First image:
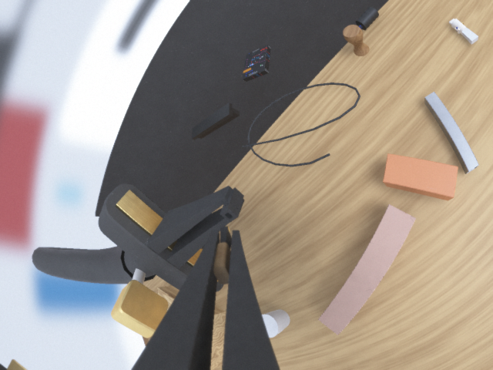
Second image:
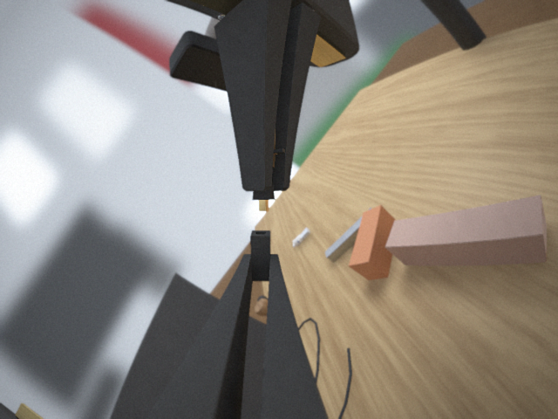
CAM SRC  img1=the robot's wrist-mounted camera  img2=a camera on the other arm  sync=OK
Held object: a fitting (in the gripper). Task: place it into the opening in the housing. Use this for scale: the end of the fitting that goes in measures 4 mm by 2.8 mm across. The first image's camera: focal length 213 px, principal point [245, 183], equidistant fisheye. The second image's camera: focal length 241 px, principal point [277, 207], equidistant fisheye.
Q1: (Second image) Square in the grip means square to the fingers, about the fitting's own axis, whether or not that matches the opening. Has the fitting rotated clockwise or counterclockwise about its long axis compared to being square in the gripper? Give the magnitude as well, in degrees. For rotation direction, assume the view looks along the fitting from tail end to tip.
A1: Hard to tell from this view: somewhere between 5° counterclockwise and 51° counterclockwise. A closer look or another angle would help.
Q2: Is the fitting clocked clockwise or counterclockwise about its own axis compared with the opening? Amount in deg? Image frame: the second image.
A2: Hard to tell from this view: probably between 54° clockwise and 9° clockwise. A closer look or another angle would help.
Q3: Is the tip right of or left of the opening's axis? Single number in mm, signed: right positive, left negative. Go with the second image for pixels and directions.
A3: 1.6
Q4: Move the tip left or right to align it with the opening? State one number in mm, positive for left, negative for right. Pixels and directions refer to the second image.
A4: 1.6
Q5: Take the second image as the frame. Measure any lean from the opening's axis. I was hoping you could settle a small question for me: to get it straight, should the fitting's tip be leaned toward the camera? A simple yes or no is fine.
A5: No
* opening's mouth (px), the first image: [228, 215]
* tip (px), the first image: [227, 229]
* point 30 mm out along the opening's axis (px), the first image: [216, 253]
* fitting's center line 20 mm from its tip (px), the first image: [224, 251]
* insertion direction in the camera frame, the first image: [0.15, -0.52, 0.84]
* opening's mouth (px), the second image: [260, 232]
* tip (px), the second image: [263, 211]
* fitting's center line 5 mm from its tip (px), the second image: [263, 200]
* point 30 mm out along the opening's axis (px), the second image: [259, 165]
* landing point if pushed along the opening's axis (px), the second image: [264, 233]
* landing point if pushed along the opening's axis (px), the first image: [230, 217]
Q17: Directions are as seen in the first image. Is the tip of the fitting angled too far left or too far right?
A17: Too far left
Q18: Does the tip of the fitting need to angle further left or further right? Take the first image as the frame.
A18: Further right
